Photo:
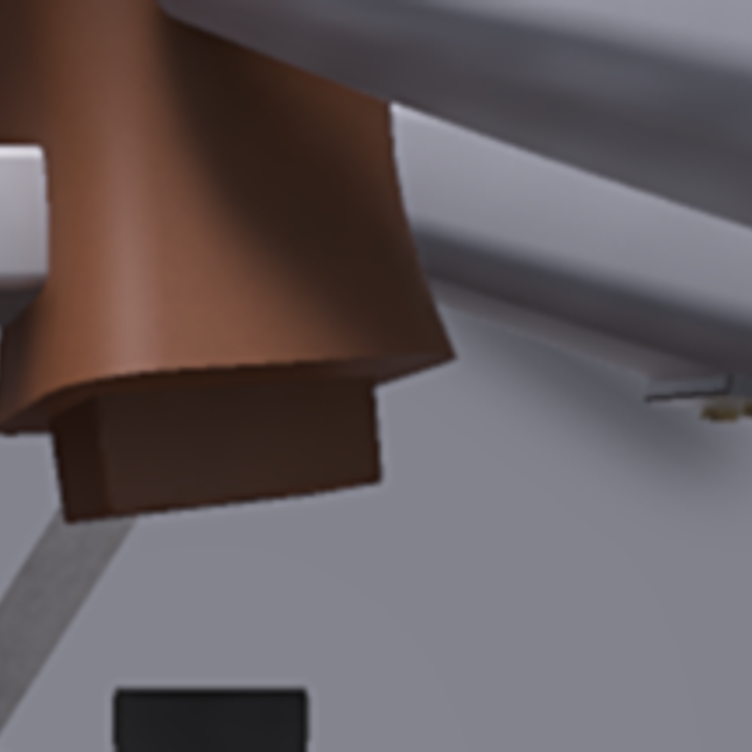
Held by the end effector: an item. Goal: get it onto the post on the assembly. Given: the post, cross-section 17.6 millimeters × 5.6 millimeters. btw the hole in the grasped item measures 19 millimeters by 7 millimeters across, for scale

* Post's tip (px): [210, 692]
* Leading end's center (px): [222, 504]
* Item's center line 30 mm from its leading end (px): [176, 107]
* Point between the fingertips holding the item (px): [127, 42]
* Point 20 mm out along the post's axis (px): [210, 461]
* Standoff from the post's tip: 17 mm
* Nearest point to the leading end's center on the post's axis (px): [210, 504]
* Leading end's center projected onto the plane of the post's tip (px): [222, 696]
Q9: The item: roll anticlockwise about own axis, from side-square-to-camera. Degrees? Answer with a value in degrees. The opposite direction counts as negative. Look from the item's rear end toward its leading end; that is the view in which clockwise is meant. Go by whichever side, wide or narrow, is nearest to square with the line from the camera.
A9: +25
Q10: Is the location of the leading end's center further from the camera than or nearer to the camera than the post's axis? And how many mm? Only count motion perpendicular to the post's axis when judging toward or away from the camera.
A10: Nearer, 2 mm
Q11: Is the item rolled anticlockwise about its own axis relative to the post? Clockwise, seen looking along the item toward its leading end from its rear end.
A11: Yes
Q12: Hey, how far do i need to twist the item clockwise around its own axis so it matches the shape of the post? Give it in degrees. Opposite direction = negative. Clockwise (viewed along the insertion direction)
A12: +25
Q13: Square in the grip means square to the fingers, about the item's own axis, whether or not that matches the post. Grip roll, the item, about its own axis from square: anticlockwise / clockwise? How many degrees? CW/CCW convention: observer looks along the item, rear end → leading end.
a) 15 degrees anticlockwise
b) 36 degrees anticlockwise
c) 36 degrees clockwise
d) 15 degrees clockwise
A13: a
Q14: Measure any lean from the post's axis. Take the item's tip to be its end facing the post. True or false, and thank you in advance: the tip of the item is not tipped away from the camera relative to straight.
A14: True
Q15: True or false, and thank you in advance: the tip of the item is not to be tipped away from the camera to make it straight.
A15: False
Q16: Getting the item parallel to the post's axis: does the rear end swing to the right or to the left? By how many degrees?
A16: Right, 7 degrees
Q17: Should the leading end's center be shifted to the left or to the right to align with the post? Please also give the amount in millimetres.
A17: Left, 1 mm
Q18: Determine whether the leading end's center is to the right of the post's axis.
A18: Yes
